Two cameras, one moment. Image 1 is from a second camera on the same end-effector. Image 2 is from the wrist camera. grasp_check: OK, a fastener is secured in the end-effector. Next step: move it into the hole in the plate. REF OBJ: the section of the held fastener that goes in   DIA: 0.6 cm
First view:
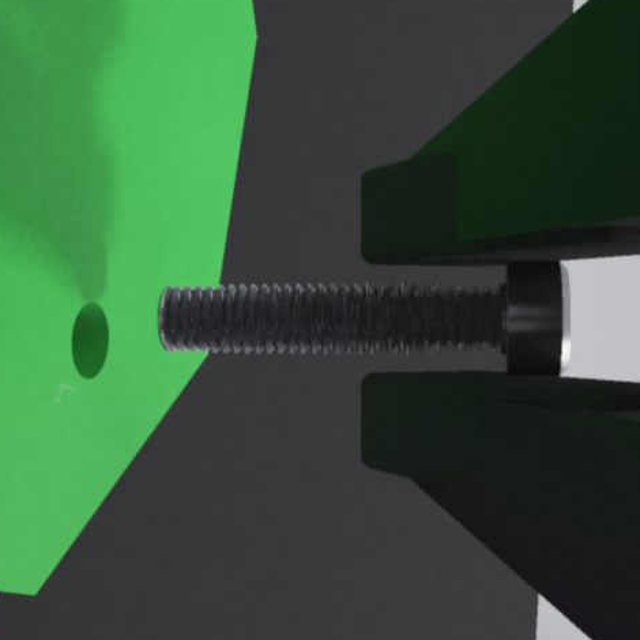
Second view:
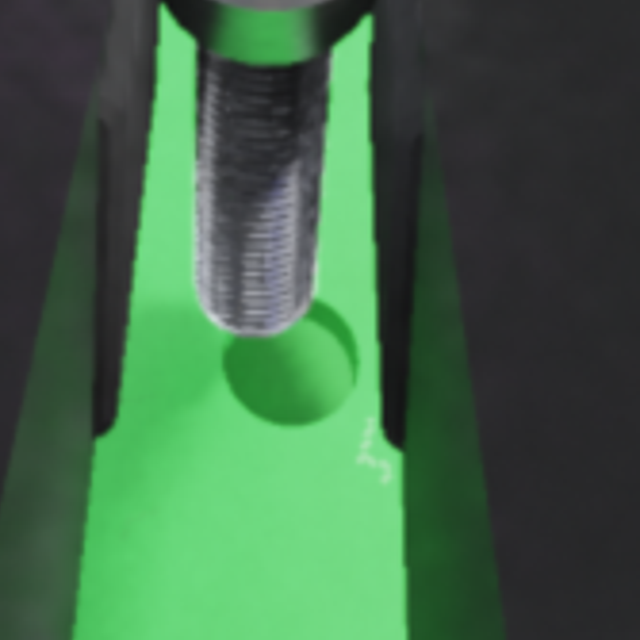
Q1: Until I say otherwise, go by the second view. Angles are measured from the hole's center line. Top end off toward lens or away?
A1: away
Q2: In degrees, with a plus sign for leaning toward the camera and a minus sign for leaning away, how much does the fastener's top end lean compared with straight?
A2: -8°
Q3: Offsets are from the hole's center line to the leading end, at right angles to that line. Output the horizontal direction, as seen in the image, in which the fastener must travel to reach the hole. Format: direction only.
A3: right
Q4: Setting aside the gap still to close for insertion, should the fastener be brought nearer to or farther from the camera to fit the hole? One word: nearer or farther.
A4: nearer
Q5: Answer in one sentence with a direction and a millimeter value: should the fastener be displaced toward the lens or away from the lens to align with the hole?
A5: It should be displaced 1.3 mm toward the lens.
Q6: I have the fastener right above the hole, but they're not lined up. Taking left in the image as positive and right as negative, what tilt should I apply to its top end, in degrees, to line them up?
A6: -4°
